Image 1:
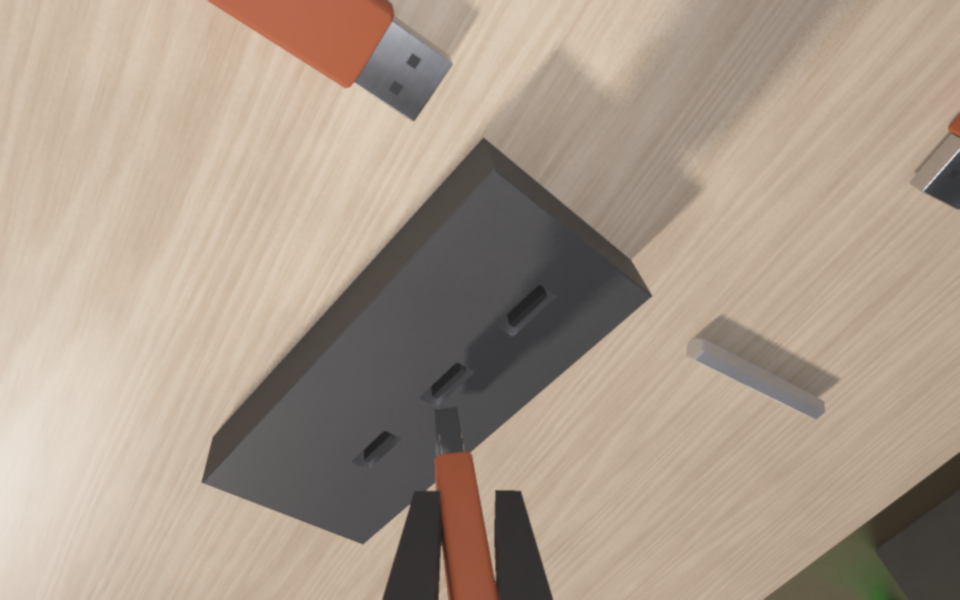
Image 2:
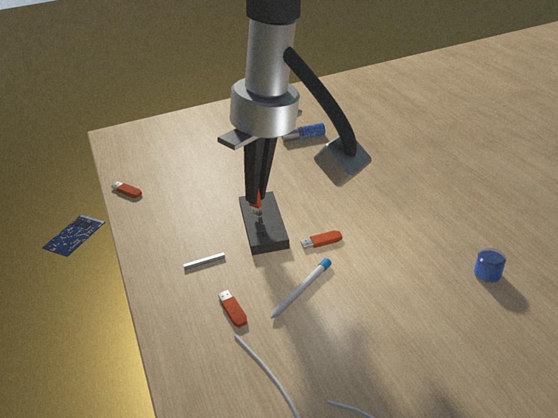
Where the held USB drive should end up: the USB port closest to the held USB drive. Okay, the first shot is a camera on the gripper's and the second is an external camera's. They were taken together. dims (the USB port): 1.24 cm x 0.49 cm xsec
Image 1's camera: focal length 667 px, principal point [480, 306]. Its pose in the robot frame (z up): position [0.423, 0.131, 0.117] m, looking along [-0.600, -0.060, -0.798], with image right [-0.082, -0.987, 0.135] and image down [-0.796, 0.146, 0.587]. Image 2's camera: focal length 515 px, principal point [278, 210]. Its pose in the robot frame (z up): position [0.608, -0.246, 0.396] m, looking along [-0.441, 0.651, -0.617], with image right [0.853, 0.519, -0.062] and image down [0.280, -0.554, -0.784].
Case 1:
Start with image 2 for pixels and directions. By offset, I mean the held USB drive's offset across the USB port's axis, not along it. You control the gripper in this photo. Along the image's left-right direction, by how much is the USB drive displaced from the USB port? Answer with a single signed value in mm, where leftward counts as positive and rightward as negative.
+3.0 mm
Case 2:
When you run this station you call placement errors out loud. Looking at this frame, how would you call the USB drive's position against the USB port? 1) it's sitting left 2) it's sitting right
1
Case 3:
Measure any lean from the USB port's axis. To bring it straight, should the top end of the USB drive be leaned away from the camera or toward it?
Lean it 2 degrees toward the camera.
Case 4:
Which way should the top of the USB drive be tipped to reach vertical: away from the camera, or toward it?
toward
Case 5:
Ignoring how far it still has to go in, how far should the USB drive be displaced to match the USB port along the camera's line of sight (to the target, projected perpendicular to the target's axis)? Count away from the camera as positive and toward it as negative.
-3.9 mm
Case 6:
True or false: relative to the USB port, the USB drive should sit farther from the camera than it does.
False
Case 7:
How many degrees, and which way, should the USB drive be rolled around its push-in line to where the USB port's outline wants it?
41° clockwise.
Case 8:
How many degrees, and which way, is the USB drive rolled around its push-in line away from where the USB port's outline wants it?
41° counterclockwise.
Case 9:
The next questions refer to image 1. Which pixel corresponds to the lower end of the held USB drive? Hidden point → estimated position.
[445, 426]
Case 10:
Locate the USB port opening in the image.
[446, 385]
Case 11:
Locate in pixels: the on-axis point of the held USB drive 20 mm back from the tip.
[458, 511]
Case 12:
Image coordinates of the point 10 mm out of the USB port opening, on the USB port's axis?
[451, 419]
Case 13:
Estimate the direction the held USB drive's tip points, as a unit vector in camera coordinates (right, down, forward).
[-0.16, -0.64, 0.76]
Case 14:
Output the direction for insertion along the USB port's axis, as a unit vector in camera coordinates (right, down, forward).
[-0.14, -0.59, 0.80]
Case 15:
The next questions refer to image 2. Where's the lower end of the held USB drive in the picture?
[257, 213]
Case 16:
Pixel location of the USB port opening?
[260, 220]
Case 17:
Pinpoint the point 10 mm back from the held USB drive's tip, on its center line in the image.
[255, 207]
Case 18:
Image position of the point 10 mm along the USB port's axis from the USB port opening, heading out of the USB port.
[259, 213]
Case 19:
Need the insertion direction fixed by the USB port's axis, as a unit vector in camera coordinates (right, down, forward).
[0.06, 0.78, 0.62]
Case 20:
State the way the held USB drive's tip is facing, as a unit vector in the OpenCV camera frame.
[0.13, 0.79, 0.60]
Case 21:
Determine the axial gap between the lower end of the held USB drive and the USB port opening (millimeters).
7.2
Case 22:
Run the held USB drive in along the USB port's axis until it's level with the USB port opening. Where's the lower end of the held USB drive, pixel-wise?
[257, 218]
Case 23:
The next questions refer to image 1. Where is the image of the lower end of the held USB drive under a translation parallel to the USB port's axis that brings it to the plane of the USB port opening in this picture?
[442, 402]
